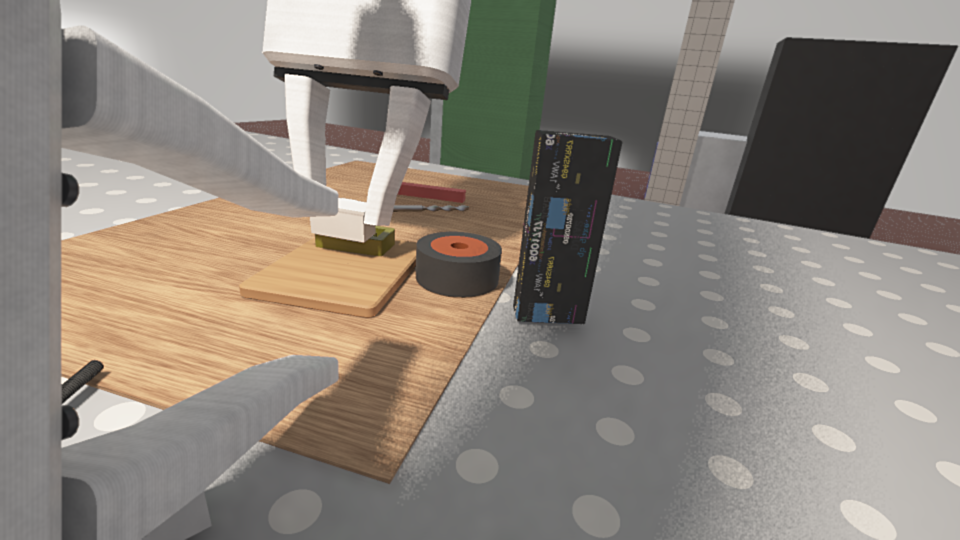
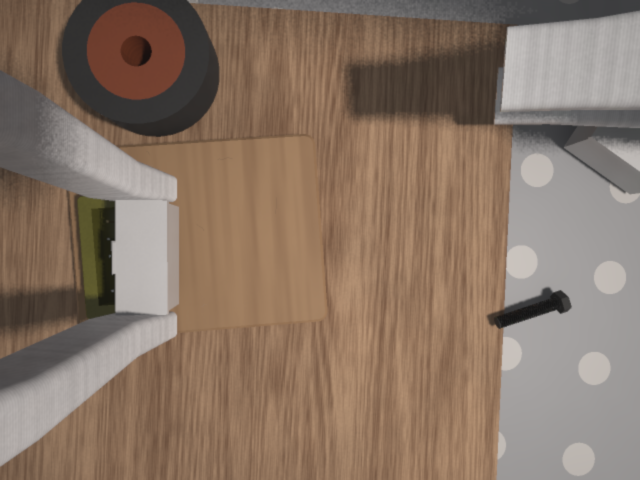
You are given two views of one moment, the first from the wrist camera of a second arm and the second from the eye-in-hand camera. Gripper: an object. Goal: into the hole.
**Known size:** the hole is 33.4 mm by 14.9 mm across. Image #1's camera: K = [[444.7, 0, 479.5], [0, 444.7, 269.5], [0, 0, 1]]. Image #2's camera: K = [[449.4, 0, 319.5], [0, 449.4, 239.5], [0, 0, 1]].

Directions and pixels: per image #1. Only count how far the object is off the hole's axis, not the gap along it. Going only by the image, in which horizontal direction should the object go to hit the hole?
Rightward

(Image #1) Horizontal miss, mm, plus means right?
-7 mm

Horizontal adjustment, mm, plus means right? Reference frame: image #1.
7 mm

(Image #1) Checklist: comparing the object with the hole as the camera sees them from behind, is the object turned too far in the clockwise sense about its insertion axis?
Yes

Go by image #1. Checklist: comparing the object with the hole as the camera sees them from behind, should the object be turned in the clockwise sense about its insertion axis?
No

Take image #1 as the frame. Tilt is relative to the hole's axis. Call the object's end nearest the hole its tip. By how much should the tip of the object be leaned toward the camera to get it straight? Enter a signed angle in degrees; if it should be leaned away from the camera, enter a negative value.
2.8°

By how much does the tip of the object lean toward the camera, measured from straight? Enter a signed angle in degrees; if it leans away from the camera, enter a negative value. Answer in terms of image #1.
-2.8°

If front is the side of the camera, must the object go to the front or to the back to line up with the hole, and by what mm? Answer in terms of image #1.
To the back, 12 mm.

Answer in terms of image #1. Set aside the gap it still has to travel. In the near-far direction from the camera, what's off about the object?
It's too near the camera.
